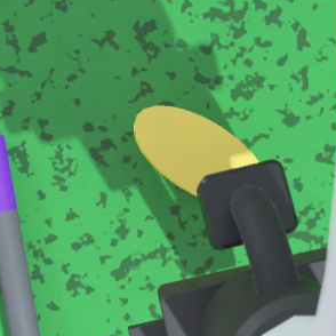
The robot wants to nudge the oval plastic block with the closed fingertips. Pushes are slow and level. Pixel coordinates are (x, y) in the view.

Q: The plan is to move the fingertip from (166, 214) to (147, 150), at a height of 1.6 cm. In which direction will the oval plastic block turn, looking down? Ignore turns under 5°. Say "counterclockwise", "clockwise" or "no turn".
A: clockwise

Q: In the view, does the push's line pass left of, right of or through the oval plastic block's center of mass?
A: Left of it

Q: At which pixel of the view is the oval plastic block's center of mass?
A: (198, 157)

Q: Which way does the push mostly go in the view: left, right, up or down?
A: up
